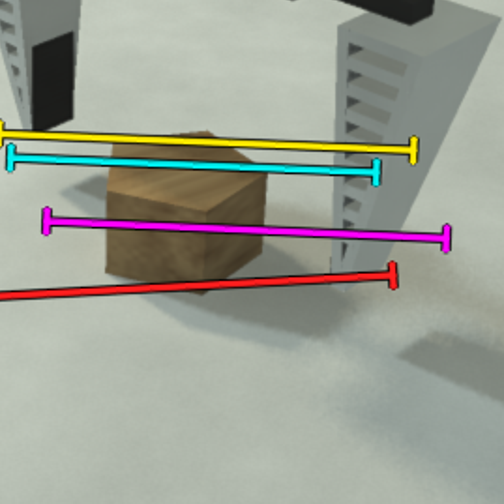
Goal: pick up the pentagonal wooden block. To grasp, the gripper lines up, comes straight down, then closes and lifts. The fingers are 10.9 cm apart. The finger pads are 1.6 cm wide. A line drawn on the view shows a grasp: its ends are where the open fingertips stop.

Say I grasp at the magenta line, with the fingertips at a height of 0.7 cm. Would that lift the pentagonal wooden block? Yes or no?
Yes
